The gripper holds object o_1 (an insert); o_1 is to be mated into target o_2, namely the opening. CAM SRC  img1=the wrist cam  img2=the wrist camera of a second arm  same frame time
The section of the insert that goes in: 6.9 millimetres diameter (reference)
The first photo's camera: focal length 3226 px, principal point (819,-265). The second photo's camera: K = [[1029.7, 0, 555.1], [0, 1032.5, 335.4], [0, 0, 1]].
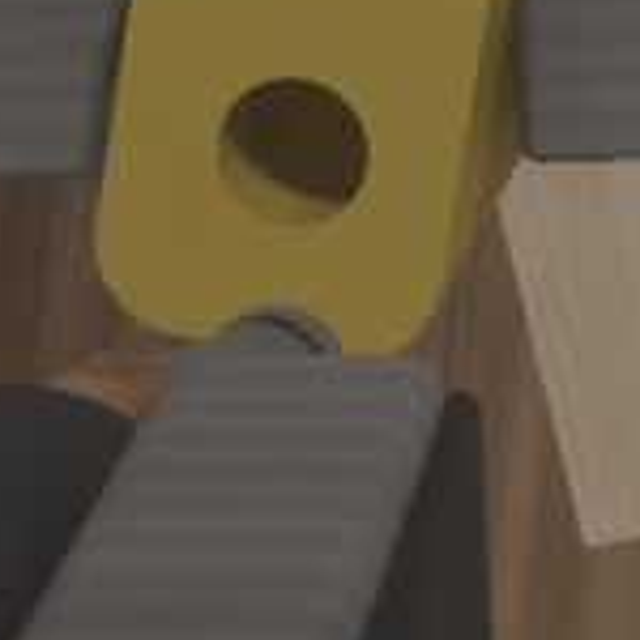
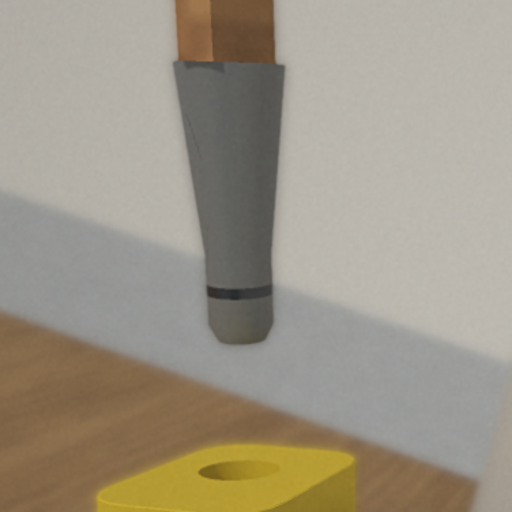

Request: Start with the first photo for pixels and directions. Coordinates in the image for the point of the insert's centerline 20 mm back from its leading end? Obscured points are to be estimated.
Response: (174,463)
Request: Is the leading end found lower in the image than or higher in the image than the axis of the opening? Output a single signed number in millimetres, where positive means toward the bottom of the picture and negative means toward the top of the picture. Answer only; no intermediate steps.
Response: 7.5
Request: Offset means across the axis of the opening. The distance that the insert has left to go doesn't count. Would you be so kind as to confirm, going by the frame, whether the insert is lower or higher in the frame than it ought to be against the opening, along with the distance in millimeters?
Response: Lower, 7.5 mm
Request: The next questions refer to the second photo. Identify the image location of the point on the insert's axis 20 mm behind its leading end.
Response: (233,149)
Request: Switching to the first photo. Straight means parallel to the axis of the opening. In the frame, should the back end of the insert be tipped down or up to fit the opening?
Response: down
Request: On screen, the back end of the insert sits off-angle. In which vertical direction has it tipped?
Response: Up
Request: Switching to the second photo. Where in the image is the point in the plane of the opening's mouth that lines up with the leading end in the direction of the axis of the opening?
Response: (244,451)
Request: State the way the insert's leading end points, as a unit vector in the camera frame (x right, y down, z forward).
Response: [-0.03, 0.97, 0.25]
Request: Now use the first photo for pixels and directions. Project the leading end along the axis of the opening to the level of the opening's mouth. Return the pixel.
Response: (337,294)
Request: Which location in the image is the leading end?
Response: (286,369)
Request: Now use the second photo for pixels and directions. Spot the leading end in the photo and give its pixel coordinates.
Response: (242,339)
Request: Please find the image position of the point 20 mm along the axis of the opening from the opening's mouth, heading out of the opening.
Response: (236,271)
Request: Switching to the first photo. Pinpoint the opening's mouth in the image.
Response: (292,152)
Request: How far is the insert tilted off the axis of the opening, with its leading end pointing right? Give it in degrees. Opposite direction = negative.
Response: 1
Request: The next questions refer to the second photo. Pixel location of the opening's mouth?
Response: (239,470)
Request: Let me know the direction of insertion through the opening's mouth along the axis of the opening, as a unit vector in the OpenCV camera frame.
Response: [-0.02, 0.99, 0.13]
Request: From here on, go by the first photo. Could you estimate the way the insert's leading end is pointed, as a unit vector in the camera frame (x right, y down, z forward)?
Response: [0.07, 0.00, 1.00]
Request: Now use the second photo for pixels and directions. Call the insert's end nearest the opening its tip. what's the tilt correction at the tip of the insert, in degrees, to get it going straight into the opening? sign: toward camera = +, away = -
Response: +7°
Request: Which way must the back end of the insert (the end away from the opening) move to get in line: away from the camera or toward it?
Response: Away from the camera
